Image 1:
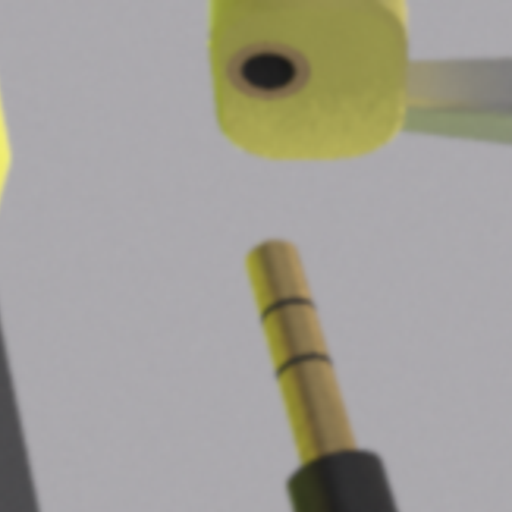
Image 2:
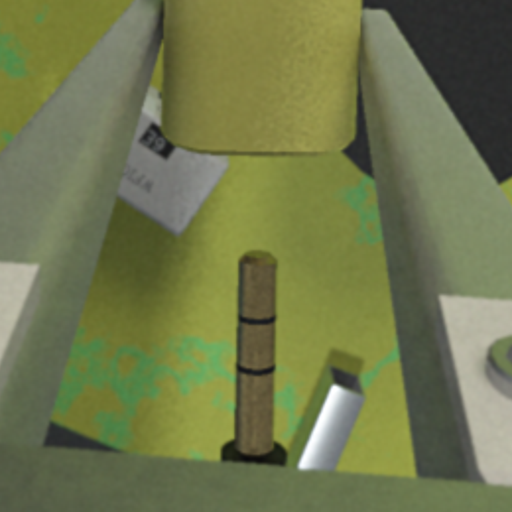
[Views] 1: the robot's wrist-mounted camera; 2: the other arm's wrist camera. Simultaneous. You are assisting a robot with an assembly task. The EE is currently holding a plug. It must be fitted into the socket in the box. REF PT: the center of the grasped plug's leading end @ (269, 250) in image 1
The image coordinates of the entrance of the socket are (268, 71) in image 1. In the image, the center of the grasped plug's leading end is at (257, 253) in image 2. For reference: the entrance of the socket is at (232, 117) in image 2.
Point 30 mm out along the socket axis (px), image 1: (268, 276)
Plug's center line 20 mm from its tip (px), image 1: (311, 395)
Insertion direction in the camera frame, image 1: [-0.04, -0.84, 0.54]
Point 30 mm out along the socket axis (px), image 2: (225, 295)
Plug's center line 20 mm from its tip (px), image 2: (255, 384)
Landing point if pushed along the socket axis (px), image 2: (263, 117)
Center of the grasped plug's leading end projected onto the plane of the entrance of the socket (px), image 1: (269, 99)
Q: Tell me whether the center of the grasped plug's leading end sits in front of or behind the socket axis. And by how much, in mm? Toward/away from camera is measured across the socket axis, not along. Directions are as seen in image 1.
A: 5.0 mm behind
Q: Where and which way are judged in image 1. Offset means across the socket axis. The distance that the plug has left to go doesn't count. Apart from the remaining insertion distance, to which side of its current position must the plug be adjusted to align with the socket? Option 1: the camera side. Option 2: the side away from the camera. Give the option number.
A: 1
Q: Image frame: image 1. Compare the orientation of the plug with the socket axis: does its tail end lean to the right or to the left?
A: Right
